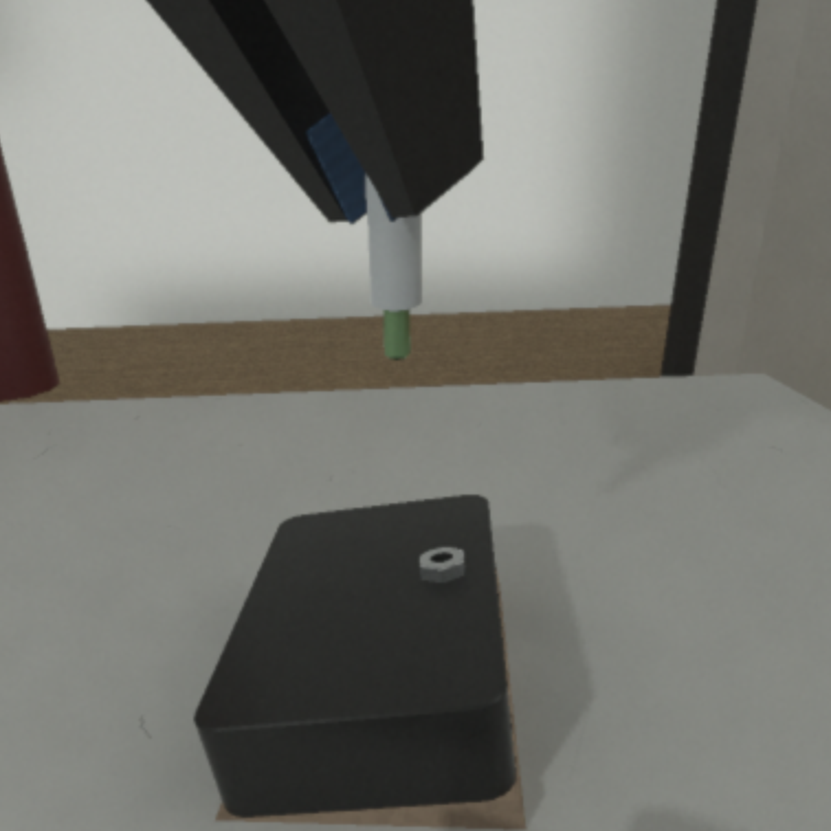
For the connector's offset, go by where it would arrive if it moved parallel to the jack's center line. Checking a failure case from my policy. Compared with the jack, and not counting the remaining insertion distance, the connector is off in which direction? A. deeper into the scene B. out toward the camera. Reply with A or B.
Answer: B
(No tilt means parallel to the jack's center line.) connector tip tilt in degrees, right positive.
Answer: -7
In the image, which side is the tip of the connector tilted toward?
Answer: Left
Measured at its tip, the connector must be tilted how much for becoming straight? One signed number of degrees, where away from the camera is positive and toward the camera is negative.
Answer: -10°
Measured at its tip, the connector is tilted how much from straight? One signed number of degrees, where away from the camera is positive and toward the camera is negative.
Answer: +10°
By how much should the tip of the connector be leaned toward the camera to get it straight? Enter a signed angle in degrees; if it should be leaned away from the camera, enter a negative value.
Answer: 10°
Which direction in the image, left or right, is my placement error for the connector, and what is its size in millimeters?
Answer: Left, 4 mm
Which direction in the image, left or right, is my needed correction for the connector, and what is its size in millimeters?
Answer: Right, 4 mm
